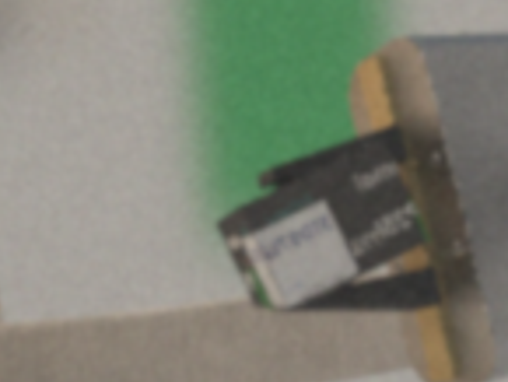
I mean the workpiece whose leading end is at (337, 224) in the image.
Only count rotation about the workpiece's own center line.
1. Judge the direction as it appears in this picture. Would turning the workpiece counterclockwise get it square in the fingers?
no
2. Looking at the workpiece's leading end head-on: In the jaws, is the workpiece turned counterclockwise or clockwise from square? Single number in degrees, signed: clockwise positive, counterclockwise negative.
-14
